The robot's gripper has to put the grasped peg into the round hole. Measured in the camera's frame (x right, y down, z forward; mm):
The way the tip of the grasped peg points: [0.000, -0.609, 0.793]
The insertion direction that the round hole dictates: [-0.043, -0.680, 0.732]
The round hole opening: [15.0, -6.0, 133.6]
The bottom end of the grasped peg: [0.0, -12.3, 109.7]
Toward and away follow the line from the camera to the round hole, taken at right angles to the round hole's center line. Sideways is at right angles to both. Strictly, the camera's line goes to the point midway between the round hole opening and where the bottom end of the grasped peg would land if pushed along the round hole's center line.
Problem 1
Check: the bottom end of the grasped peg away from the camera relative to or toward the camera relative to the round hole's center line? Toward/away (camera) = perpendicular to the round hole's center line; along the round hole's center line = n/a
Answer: toward
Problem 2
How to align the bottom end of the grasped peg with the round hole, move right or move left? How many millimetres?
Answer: right, 12.2 mm
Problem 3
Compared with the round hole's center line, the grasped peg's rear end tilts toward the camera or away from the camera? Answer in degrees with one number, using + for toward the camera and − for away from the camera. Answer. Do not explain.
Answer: 6
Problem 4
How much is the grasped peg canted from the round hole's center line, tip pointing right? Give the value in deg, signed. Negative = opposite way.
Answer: 2
